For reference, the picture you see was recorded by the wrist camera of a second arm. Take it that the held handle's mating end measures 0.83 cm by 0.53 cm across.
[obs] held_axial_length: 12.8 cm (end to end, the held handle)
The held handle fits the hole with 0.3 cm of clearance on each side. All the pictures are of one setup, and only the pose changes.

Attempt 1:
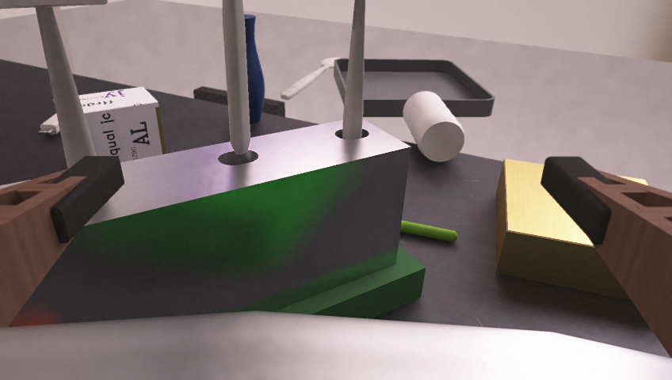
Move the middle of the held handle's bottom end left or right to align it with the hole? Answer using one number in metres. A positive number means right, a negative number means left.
-0.0011

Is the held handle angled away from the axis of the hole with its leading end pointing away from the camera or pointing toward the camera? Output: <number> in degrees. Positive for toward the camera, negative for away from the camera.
6.3

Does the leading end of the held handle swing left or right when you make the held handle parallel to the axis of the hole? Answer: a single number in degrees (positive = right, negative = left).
0.5

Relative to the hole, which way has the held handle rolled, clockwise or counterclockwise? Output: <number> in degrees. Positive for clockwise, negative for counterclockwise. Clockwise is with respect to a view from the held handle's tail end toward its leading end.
-33.6
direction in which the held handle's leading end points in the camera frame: [-0.02, 0.92, 0.40]

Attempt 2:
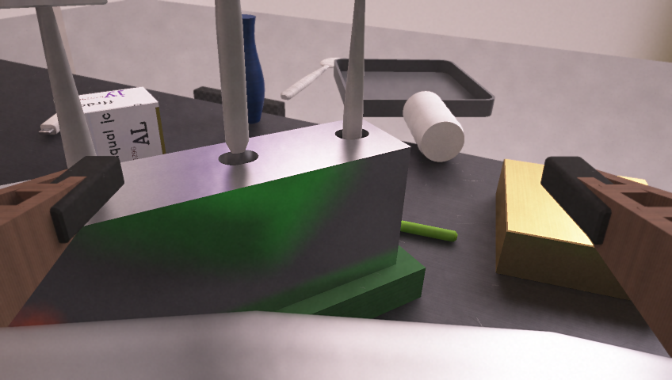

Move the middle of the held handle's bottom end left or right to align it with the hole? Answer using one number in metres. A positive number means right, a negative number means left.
0.0000

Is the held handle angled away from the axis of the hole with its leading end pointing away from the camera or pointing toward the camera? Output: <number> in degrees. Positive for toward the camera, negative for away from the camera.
0.0

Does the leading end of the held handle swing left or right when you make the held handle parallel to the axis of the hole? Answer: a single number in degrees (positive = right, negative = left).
0.0

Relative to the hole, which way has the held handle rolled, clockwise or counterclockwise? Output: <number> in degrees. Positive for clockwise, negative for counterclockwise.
0.0
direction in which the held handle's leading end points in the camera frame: [-0.04, 0.87, 0.49]

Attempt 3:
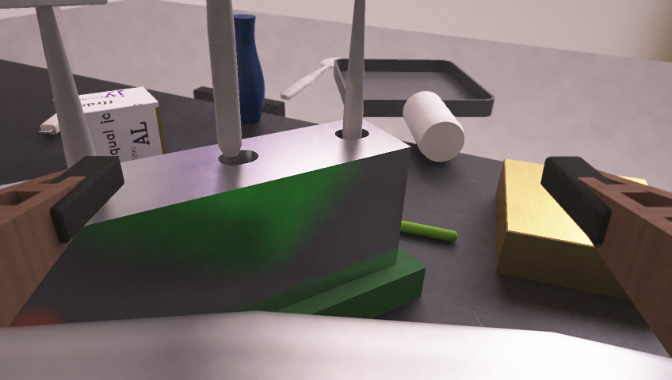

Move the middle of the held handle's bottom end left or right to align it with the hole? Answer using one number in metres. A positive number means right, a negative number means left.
0.0026

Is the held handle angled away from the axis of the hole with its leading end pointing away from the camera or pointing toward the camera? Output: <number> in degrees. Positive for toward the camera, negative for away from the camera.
0.0

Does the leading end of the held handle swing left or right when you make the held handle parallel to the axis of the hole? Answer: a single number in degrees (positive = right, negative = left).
0.0

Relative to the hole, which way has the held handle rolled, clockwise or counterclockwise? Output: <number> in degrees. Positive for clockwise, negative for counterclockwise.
15.1
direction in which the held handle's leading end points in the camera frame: [-0.04, 0.87, 0.49]

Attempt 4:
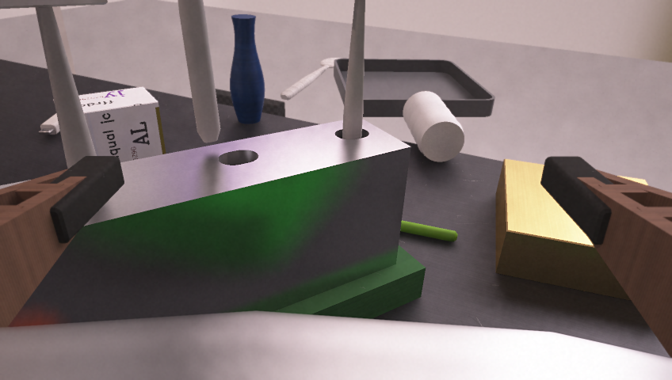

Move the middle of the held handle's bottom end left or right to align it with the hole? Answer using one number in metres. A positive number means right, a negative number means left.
0.0093

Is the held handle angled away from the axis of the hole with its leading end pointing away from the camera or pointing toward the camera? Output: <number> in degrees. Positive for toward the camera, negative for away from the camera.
6.7

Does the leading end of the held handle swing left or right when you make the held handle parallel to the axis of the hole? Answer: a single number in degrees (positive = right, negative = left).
-2.4

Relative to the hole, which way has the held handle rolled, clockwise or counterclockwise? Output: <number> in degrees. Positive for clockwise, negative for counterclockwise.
0.0
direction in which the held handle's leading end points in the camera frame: [0.03, 0.92, 0.40]

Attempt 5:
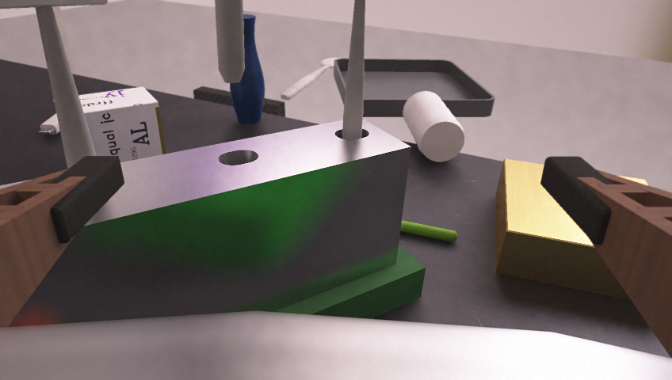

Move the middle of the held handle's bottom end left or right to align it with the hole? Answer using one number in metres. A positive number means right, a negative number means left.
0.0003

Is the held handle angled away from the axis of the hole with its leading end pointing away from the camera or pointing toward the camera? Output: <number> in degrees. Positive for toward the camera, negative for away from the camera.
2.8

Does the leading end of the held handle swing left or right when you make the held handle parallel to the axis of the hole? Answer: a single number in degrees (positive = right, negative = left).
1.7

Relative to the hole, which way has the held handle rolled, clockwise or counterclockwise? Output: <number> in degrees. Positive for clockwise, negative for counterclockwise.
0.9
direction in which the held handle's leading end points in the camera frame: [-0.06, 0.89, 0.44]

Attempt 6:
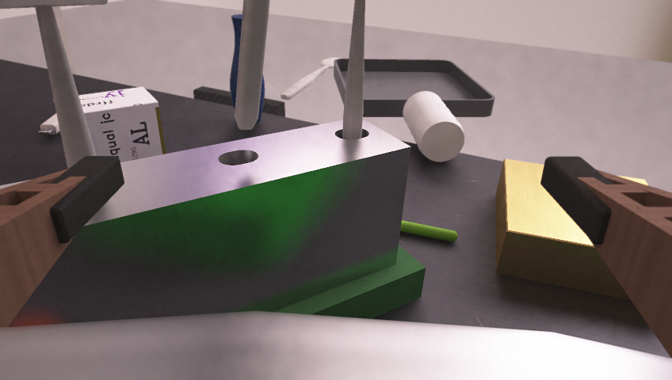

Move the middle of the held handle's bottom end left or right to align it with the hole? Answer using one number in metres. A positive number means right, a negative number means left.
-0.0031

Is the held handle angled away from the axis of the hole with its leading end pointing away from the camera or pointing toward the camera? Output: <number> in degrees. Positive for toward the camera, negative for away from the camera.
2.8

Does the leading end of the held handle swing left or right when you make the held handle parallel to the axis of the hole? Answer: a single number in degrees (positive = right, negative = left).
7.9

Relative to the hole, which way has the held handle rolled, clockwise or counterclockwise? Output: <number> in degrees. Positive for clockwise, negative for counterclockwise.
0.0
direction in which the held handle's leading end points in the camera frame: [-0.16, 0.89, 0.42]

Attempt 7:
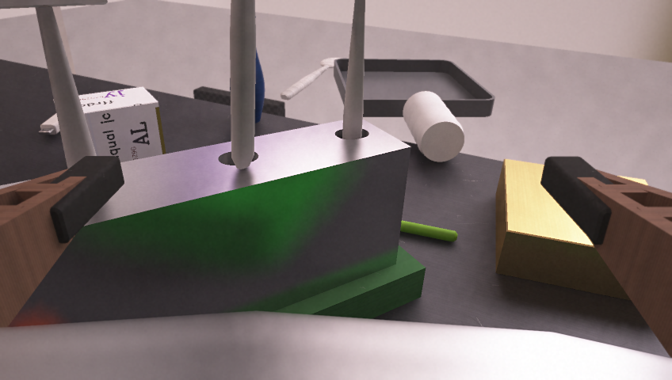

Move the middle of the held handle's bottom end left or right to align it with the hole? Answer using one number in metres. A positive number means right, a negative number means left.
-0.0013

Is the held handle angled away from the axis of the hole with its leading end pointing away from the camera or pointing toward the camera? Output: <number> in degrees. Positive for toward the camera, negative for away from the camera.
-4.5

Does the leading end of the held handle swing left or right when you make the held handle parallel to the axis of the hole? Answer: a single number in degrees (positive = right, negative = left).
3.1

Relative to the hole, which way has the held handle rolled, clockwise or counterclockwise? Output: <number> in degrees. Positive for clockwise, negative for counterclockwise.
-20.4
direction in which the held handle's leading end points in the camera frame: [-0.11, 0.83, 0.55]

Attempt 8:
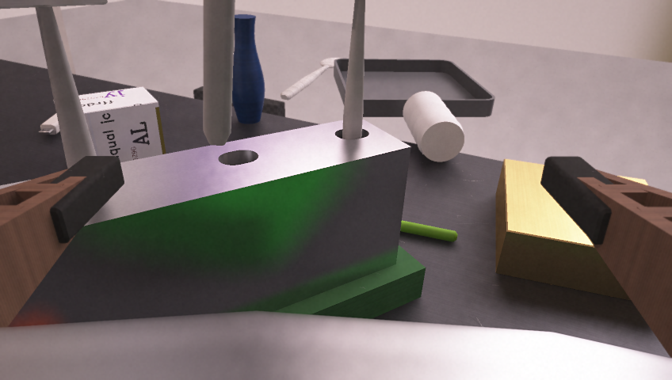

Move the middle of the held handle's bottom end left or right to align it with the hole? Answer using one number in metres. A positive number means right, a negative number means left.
0.0066

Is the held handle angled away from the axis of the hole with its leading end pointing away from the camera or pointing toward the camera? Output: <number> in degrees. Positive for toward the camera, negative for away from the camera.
-2.5

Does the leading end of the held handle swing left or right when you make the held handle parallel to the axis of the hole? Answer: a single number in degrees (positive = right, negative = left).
5.4

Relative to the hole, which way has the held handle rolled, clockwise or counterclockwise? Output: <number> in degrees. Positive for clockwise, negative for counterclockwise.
24.3
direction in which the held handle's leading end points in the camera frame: [-0.14, 0.85, 0.51]
